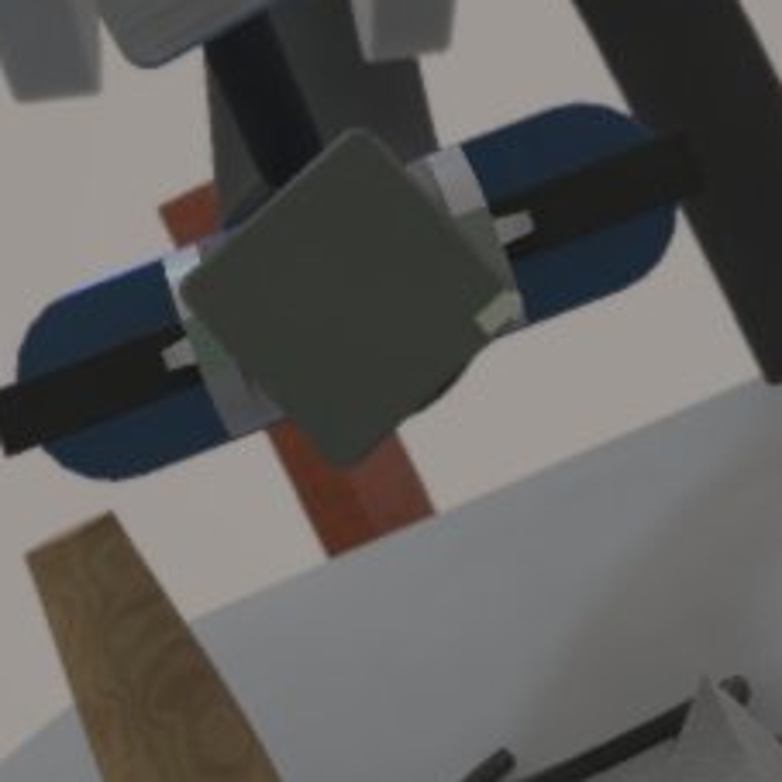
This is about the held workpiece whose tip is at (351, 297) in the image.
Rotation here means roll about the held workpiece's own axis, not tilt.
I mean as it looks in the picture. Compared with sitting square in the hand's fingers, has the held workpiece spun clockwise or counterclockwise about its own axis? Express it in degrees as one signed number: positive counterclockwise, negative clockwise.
21

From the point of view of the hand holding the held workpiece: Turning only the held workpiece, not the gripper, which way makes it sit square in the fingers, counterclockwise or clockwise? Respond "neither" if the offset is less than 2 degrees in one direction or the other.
counterclockwise
